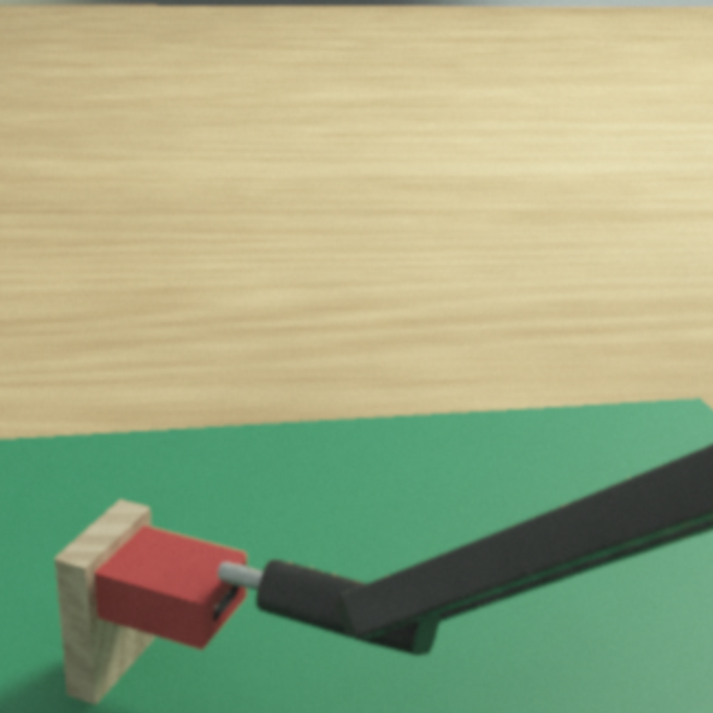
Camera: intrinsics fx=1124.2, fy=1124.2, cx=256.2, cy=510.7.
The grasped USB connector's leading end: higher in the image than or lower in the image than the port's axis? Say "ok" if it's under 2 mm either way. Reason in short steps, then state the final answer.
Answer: Tip at [228, 572], port at [226, 601]
Gap along the axis ≈ 0.2 mm
Pushed straight in, it lands at [227, 571]
Its miss has a component of 28.5 px up in the image
Scale that way ≈ 7.3 px/mm
Offset = 28.5 / 7.3 = 3.9 mm
Answer: Higher
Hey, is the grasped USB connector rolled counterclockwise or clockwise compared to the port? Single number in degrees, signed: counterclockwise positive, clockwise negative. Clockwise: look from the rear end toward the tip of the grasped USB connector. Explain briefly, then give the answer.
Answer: Across its tip, its midline runs from [225, 580] to [230, 563]
Matched to the port, that would run from [228, 579] to [228, 564]
So it's rolled about 35° clockwise
Answer: -35
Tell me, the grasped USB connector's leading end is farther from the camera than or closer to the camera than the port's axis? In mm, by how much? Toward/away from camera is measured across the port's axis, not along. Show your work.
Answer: Tip at [228, 572], port at [226, 601]
Gap along the axis ≈ 0.2 mm
Pushed straight in, it lands at [227, 571]
Its miss has a component of 7.6 px closer to the camera
Scale that way ≈ 2.62 px/mm
Offset = 7.6 / 2.62 = 2.9 mm
Answer: 2.9 mm closer
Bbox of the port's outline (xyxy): [212, 580, 239, 622]
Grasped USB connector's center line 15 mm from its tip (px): [330, 601]
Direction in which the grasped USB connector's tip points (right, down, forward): [-0.90, -0.24, 0.36]
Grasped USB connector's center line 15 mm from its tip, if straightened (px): [330, 600]
